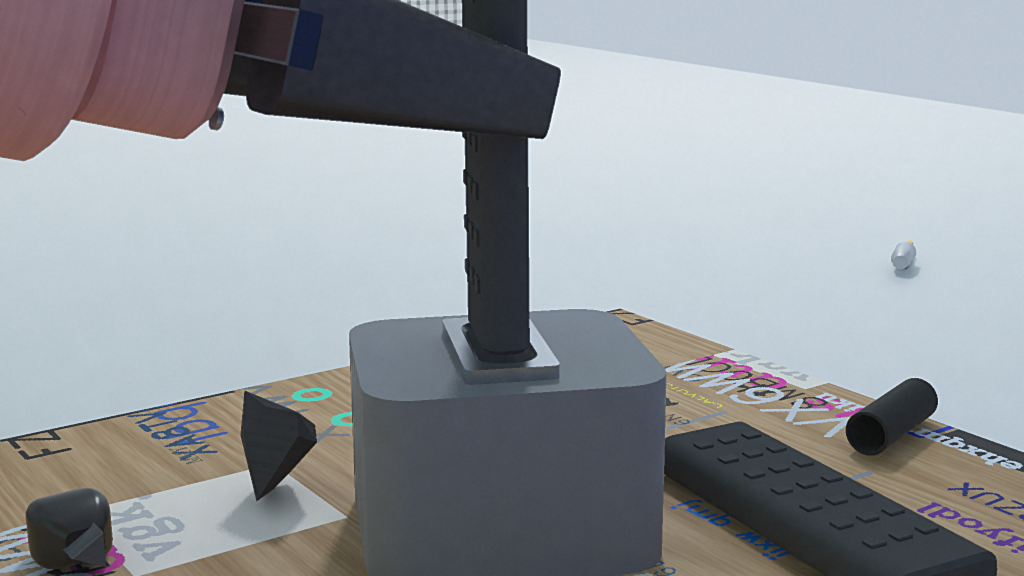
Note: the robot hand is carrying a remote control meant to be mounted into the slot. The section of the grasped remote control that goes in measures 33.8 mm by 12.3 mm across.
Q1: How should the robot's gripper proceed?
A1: Shift the remote control 3.0 mm to the near side. Then slide it straight in.
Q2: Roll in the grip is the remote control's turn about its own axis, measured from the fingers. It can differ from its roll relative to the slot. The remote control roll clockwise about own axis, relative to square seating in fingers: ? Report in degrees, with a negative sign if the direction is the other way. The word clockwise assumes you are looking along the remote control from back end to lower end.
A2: 23
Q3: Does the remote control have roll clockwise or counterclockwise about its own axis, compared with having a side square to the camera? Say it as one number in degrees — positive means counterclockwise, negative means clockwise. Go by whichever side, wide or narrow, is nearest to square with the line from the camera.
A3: 9
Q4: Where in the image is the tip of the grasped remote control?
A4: (498, 336)
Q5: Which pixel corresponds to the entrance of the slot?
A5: (498, 340)
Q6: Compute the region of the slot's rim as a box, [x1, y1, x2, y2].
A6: [466, 321, 531, 361]
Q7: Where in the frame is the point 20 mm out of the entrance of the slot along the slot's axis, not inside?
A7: (497, 266)
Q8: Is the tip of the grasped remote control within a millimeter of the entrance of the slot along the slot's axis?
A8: Yes
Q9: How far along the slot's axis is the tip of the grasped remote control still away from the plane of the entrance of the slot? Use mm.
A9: 0.2 mm
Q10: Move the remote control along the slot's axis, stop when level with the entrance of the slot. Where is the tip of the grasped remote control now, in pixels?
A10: (498, 337)
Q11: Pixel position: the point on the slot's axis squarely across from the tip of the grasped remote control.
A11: (498, 339)
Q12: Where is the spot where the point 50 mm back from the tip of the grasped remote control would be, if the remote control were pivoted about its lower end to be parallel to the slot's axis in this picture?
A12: (496, 147)
